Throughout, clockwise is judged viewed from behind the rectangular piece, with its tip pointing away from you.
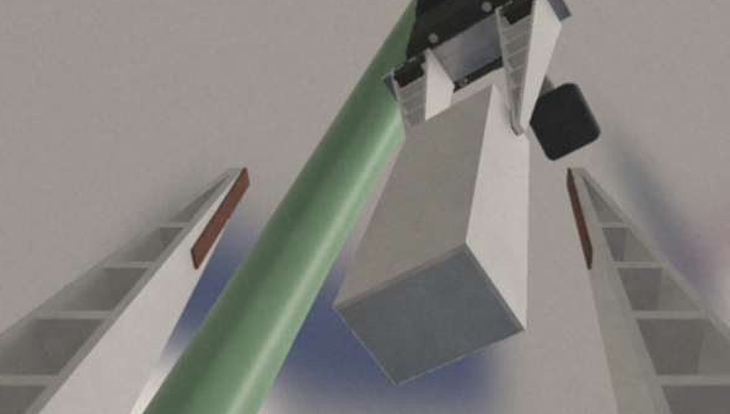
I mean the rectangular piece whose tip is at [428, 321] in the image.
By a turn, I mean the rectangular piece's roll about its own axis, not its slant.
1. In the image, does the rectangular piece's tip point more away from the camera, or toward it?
toward
